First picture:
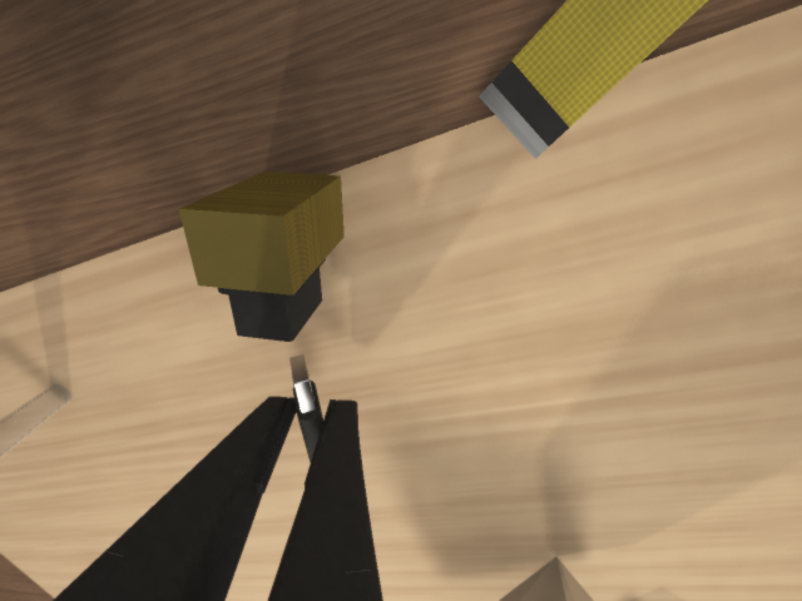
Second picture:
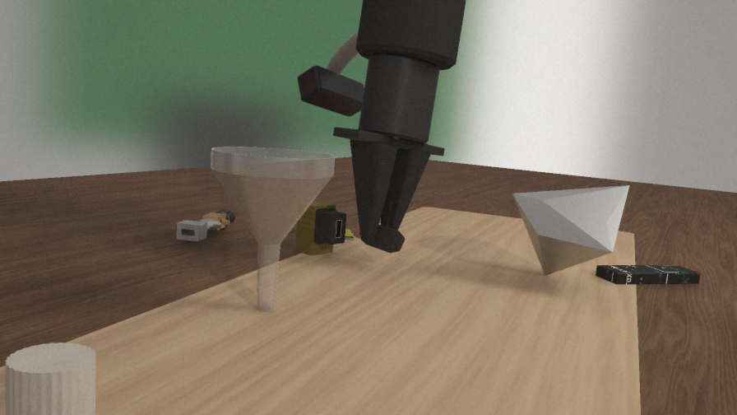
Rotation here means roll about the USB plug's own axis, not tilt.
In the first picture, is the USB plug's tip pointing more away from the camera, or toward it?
Toward
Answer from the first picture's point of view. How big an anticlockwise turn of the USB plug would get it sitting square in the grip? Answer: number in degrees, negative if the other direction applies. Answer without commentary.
-22
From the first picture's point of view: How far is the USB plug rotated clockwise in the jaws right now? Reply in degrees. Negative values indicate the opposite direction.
-22
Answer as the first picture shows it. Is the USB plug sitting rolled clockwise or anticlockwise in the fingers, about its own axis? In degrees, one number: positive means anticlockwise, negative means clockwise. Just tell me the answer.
22
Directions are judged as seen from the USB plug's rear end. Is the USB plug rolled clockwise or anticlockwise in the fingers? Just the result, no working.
Clockwise
